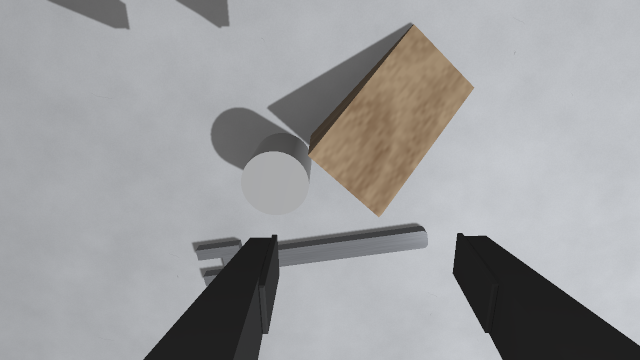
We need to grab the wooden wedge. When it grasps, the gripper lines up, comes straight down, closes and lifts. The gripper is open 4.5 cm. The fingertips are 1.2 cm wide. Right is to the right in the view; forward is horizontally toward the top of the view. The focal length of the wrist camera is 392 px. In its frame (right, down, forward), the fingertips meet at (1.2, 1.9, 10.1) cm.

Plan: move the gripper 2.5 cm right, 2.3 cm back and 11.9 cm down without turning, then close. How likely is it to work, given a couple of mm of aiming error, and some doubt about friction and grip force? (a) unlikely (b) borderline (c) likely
a

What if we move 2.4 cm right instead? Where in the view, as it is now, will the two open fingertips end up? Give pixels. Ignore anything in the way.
(371, 255) and (548, 253)

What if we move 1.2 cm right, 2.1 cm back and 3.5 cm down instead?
(326, 256) and (451, 255)

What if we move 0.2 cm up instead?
(277, 258) and (456, 257)

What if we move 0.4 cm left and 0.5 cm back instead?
(263, 272) and (435, 270)
